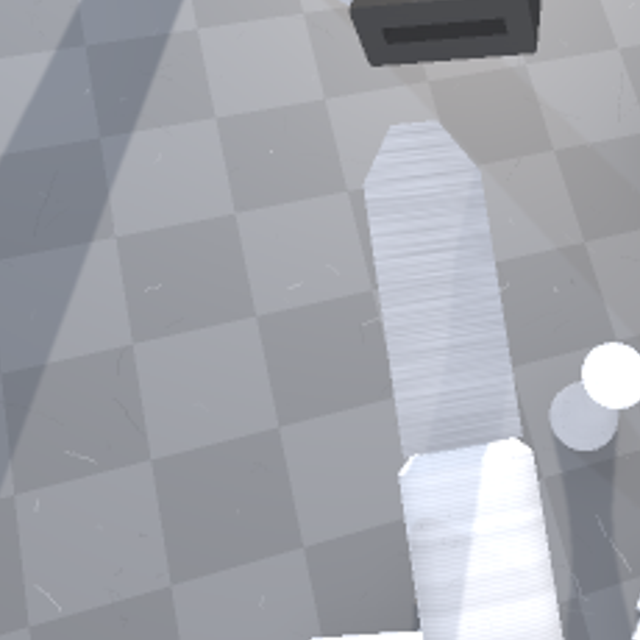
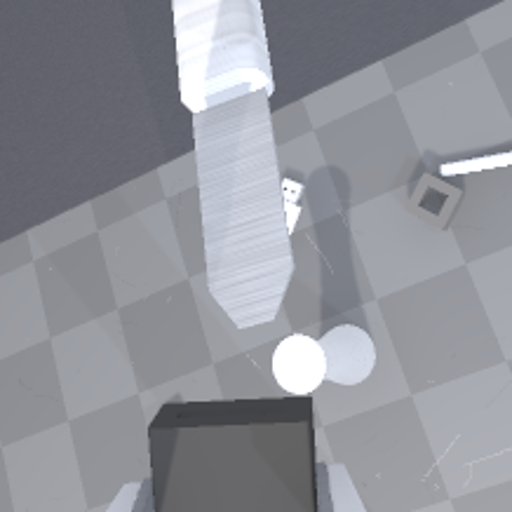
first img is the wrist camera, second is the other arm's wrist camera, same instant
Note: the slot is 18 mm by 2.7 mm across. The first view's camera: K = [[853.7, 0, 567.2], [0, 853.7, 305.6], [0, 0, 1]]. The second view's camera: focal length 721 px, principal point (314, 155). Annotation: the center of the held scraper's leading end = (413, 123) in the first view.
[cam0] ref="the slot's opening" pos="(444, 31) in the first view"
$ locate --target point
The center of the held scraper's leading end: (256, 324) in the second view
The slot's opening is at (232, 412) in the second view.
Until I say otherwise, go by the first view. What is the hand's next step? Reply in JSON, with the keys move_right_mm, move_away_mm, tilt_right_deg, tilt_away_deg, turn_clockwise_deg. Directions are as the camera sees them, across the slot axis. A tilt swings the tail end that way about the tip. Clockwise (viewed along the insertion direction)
{"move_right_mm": 1.7, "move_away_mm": -6.8, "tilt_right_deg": -19, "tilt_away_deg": -27, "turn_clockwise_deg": -15}

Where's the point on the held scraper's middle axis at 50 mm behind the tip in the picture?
(468, 477)

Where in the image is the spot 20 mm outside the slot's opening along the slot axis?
(426, 127)

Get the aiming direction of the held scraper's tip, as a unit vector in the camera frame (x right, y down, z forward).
[-0.16, -0.98, 0.09]

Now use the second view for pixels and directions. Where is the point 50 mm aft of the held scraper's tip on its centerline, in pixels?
(226, 84)

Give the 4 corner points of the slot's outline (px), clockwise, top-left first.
(179, 411), (288, 406), (286, 412), (176, 418)

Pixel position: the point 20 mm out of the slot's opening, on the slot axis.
(223, 291)

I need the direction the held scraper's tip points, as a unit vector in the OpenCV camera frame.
[0.16, 0.86, -0.48]

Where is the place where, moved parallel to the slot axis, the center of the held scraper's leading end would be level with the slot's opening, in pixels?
(262, 397)

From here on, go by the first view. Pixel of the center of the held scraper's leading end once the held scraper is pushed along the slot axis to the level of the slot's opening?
(425, 64)

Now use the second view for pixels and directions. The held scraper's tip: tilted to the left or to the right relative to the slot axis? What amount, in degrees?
right, 2.3°

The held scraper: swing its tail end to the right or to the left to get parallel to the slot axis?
right
